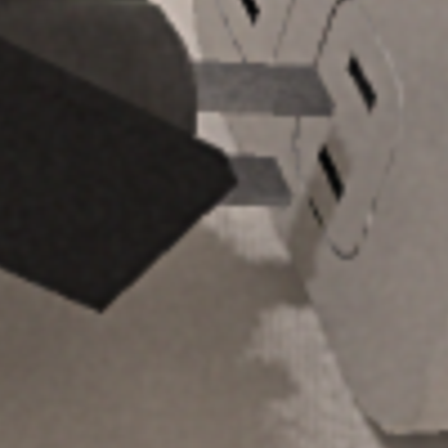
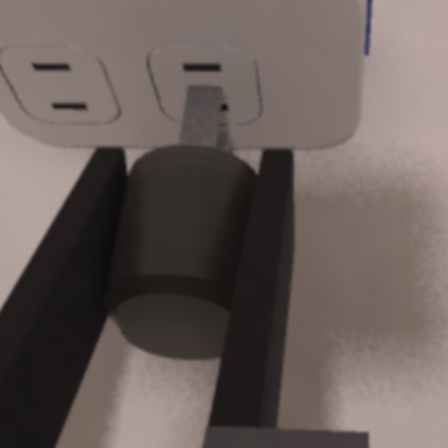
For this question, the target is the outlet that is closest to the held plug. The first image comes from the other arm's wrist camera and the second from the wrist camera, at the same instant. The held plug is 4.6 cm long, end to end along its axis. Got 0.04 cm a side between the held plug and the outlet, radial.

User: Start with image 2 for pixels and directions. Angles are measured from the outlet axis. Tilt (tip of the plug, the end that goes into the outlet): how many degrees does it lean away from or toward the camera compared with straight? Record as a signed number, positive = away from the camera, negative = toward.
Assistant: 6°
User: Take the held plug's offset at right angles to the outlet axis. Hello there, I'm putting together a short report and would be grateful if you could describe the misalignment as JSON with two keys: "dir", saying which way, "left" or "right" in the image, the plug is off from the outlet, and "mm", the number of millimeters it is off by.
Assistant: {"dir": "right", "mm": 1}
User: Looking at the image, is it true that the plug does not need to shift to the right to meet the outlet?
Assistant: Yes
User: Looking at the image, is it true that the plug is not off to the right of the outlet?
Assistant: No
